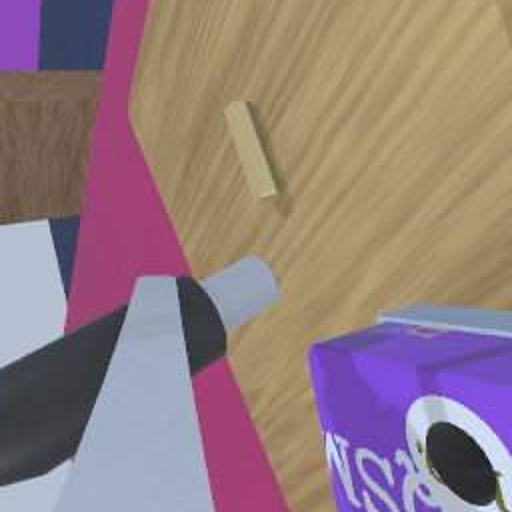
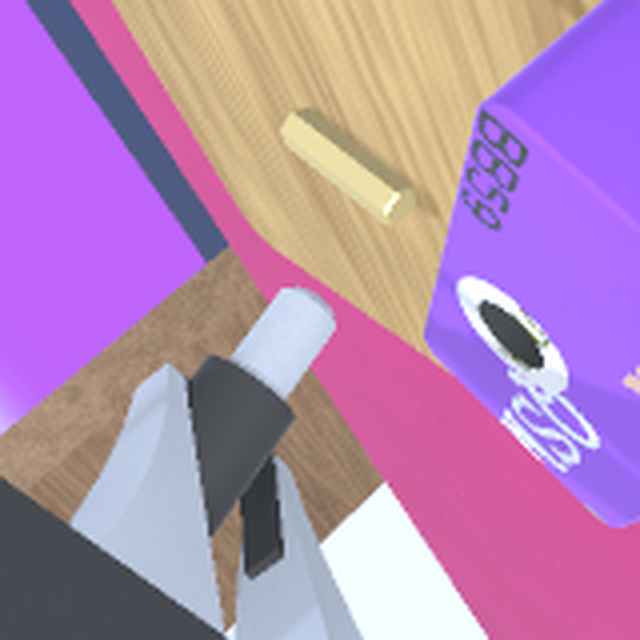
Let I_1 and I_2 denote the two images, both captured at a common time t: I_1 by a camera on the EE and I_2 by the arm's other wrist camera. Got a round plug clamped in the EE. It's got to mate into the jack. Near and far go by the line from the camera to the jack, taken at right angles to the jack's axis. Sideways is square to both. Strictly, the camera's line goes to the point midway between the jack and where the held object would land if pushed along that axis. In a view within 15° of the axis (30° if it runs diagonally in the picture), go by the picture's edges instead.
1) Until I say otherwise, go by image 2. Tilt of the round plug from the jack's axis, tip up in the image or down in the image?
Up
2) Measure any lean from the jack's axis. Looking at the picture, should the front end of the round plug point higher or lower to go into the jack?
lower
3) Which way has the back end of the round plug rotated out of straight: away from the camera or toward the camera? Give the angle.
Toward the camera, 6.8°
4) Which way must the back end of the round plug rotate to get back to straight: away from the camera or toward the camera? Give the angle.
Away from the camera, 6.8°
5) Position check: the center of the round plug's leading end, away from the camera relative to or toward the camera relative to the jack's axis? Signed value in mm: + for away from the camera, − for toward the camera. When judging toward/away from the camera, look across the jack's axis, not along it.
28.2
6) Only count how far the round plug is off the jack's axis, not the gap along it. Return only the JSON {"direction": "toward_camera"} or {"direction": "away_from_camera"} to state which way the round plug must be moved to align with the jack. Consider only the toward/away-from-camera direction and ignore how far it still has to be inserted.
{"direction": "toward_camera"}
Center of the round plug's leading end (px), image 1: [265, 276]
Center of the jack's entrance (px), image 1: [459, 462]
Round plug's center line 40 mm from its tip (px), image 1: [31, 414]
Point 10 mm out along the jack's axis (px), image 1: [400, 493]
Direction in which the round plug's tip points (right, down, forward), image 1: [0.81, -0.31, 0.50]
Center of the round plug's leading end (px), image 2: [313, 301]
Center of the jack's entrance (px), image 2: [510, 334]
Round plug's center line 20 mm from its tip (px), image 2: [222, 427]
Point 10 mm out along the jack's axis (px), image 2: [440, 400]
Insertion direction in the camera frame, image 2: [0.73, -0.65, 0.21]
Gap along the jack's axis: 7.1 mm
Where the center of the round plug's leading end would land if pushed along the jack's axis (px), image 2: [353, 267]
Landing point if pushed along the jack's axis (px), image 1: [299, 269]
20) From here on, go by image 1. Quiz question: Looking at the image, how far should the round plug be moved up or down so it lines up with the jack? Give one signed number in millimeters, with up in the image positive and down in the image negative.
-29.9 mm
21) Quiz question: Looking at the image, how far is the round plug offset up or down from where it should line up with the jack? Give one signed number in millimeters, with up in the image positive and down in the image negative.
+29.9 mm
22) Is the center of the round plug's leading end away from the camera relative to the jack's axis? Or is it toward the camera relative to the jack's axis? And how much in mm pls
Away, 14.5 mm
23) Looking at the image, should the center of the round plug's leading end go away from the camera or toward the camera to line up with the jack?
Toward
